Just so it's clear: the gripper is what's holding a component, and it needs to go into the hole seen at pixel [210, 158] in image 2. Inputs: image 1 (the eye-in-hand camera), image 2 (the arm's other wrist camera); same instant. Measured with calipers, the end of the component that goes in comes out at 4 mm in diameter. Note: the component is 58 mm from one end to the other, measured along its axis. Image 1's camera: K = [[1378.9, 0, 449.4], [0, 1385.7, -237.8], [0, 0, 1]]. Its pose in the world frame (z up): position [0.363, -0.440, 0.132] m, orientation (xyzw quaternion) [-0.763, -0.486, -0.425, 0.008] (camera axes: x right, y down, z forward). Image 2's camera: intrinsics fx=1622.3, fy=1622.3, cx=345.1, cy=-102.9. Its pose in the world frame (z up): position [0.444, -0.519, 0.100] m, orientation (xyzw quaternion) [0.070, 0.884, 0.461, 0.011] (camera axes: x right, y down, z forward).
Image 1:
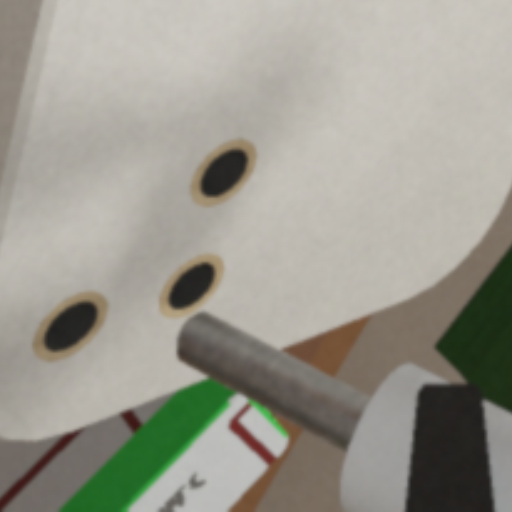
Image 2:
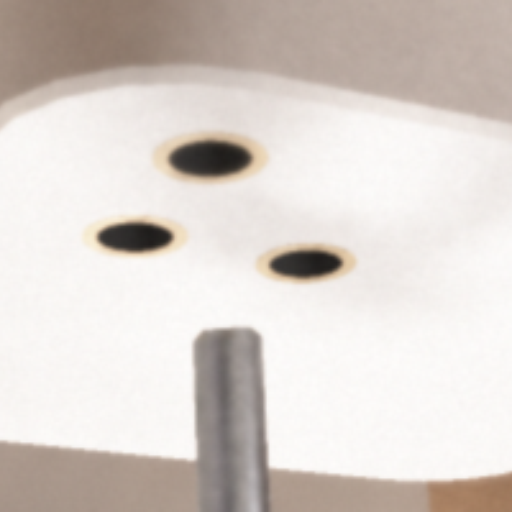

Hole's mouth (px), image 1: (70, 326)
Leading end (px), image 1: (187, 333)
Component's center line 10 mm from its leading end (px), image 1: (291, 389)
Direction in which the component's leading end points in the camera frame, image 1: [-0.86, -0.23, 0.45]
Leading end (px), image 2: (227, 328)
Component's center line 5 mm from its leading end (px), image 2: (230, 421)
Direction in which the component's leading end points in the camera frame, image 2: [-0.06, -0.96, 0.28]
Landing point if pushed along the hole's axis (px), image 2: (226, 206)
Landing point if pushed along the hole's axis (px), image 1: (139, 272)

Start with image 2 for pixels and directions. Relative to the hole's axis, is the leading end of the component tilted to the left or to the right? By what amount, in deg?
2 degrees left

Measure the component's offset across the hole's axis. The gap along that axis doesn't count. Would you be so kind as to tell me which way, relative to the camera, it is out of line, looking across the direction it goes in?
Away from the camera

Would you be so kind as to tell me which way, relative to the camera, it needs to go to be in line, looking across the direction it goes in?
Toward the camera

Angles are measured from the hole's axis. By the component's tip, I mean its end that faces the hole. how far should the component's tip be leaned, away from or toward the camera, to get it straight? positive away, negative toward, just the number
+19°
